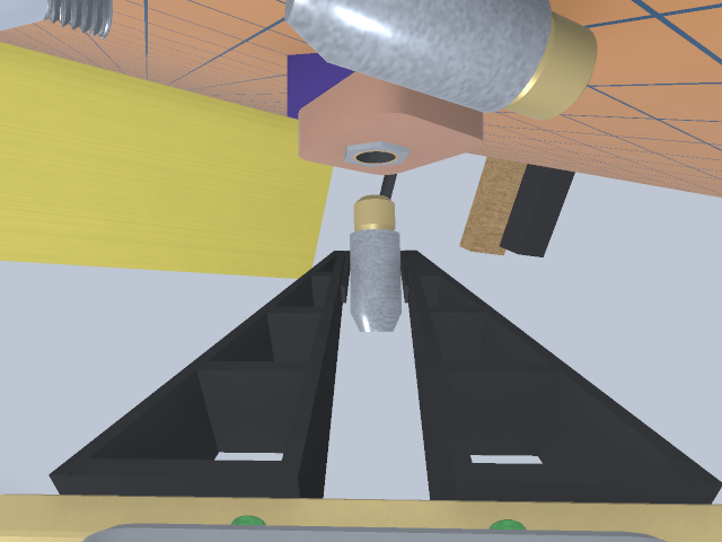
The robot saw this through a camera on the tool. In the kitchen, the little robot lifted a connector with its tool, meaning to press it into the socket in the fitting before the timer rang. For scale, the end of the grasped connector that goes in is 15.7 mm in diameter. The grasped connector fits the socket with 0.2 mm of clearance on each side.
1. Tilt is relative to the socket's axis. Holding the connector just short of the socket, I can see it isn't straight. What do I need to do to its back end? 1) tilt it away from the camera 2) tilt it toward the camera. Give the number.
1
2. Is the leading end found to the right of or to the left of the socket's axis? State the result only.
Left
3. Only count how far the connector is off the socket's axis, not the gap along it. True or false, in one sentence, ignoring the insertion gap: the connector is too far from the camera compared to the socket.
False, it is not too far from the camera.
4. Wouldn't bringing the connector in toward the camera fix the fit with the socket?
No
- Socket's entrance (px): (375, 157)
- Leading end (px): (374, 199)
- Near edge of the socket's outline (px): (375, 151)
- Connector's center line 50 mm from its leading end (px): (376, 331)
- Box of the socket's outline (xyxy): [355, 151, 395, 163]
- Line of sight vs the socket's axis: 73.1 degrees
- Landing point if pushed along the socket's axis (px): (373, 150)
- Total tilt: 6.8 degrees
